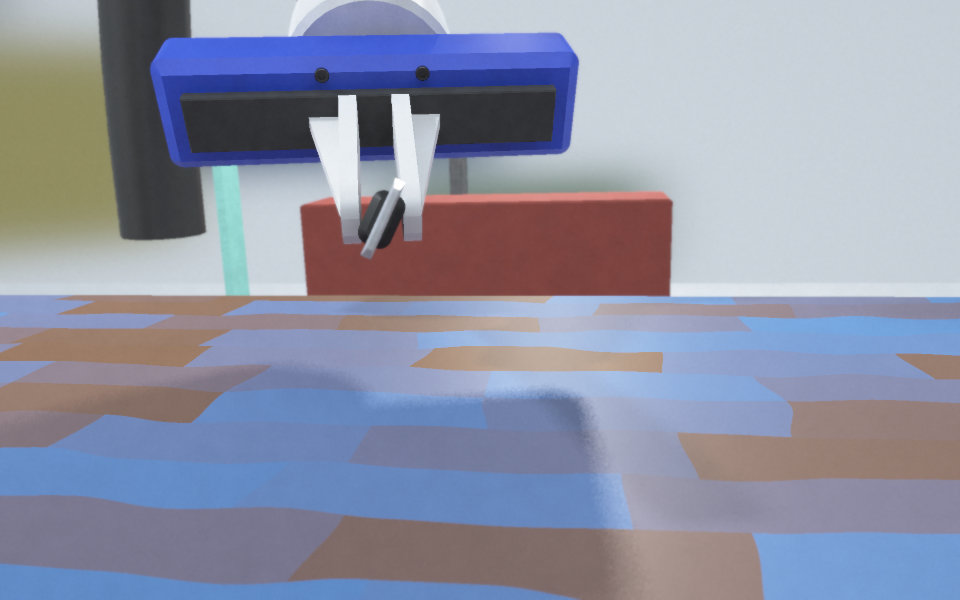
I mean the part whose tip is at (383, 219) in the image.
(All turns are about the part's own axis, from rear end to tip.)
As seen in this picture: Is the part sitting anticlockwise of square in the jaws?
No
